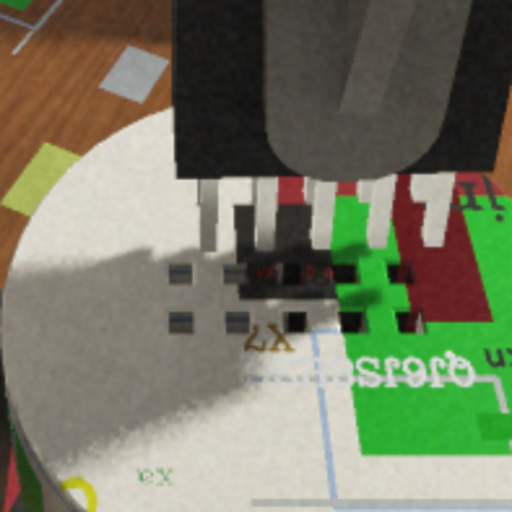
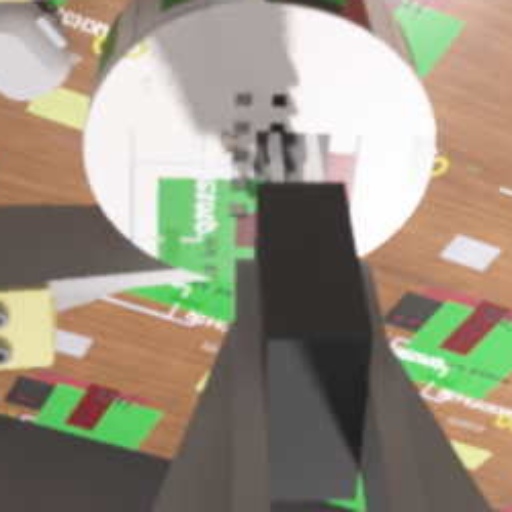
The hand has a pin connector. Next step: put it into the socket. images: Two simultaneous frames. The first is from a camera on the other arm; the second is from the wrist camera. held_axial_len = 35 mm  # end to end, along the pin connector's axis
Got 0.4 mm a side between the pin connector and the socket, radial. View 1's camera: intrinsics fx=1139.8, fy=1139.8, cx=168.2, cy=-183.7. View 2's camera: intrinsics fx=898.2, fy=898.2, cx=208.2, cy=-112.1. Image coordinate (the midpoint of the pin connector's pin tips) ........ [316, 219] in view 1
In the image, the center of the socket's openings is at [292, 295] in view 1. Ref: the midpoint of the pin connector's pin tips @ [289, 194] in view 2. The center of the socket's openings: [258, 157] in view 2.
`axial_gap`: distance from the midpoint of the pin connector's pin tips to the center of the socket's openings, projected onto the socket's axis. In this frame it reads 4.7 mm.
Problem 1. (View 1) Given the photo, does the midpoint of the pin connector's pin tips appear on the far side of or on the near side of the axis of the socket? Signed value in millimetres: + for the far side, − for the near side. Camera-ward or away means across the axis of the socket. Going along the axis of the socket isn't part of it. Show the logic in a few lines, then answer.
View 1: tip at [316, 219], socket at [292, 295]
View 2: tip at [289, 194], socket at [258, 157]
Let g be the gap along the axis, d the offset away from view 1's camera, and s the offset to the right in view 1
s ≈ 1.5 mm
In view 1 it looks 6.7 mm out along the axis: 0.6 g + 0.8 d - 0.01 s = 6.7
In view 2 it looks 4.2 mm across the axis (right is positive): 0.96 d - 0.27 s = 4.2
Solving: g = 4.8 mm, d = 4.8 mm
Final answer: 4.8
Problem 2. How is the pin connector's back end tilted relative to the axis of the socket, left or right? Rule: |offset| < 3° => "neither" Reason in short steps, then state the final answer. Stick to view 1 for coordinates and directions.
Tip at [316, 219]
10 mm back along its center line: [323, 141]
If it were straight, that would be at [323, 141]
The difference has a component of 0.0 px right
At about 11.56 px/mm, that's 0.0 / 11.56 = 0.0 mm
Its back end leans asin(0.0 / 10) = 0° that way
Final answer: neither
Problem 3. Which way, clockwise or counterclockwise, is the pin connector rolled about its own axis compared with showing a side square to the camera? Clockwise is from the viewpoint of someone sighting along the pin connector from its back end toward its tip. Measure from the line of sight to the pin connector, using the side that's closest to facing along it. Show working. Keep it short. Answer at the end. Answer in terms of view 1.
Across its tip, its midline runs from [197, 222] to [433, 216]
Square to the camera, that would run from [199, 202] to [437, 237]
So it's rolled about 12° counterclockwise
Final answer: Counterclockwise
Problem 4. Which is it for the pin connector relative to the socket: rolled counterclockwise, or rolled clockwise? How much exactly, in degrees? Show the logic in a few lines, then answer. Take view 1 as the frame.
Across its tip, its midline runs from [197, 222] to [433, 216]
Matched to the socket, that would run from [197, 219] to [434, 219]
So it's rolled about 2° counterclockwise
Final answer: Counterclockwise, 2°
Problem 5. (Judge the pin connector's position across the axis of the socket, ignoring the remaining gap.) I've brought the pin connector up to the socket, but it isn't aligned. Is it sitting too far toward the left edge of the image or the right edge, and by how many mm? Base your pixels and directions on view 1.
The right edge, 1.5 mm
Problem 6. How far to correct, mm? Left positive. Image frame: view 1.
1.5 mm
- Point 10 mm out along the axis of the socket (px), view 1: [298, 220]
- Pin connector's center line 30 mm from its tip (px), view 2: [309, 386]
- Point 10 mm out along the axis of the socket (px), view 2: [261, 207]
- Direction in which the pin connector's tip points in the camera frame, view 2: [0.01, -0.41, 0.91]
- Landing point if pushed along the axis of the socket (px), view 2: [287, 171]
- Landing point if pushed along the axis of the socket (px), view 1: [312, 254]
